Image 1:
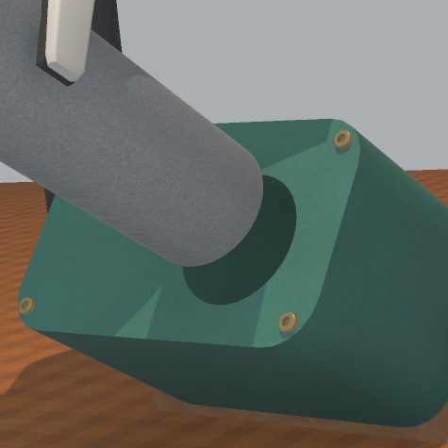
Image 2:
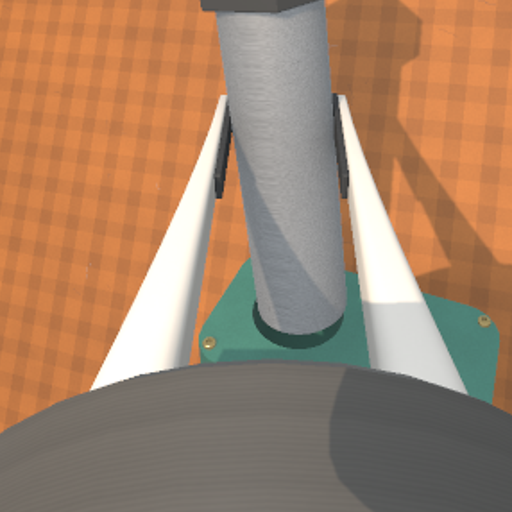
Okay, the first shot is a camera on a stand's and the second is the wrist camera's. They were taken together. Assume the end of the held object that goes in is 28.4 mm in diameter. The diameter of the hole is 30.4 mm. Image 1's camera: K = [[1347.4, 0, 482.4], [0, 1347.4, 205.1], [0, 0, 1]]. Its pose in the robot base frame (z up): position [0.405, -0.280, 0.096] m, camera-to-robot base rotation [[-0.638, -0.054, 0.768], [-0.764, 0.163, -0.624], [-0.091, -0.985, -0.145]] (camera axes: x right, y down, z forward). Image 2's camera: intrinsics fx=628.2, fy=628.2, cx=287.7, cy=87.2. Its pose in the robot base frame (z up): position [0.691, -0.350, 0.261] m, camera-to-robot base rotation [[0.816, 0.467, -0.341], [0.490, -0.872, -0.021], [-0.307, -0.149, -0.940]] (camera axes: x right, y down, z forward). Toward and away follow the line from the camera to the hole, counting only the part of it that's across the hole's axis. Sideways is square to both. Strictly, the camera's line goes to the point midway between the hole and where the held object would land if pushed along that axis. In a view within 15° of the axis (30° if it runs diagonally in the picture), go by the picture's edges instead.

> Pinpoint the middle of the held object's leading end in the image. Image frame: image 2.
(302, 300)
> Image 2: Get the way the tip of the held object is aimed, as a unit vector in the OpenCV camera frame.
[0.09, 0.92, 0.39]
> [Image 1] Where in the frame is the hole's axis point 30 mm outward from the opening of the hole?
(142, 176)
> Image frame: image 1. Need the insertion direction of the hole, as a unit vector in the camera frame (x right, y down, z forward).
[0.49, 0.42, 0.76]
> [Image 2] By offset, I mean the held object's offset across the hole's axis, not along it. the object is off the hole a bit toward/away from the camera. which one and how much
toward, 5 mm
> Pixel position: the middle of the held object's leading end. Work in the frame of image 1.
(204, 203)
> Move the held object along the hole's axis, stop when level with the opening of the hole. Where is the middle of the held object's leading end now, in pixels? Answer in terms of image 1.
(233, 222)
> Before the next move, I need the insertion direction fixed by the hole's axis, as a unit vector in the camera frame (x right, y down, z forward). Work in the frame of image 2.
[0.00, 0.88, 0.47]
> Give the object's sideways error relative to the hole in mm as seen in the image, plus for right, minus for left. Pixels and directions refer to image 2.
+1 mm
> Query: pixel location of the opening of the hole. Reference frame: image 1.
(238, 238)
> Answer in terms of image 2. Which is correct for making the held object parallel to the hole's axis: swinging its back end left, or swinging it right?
right
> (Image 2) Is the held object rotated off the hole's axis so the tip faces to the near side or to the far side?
near side
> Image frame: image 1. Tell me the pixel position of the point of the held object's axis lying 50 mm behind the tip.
(46, 95)
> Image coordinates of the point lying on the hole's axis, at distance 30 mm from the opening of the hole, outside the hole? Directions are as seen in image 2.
(298, 241)
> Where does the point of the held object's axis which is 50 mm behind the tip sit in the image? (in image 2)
(287, 164)
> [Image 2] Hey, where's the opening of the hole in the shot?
(298, 311)
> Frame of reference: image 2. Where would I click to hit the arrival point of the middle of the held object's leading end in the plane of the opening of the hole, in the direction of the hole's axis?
(301, 322)
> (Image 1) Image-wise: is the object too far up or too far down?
Too far up
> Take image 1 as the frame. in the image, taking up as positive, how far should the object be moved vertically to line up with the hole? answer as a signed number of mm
-2 mm
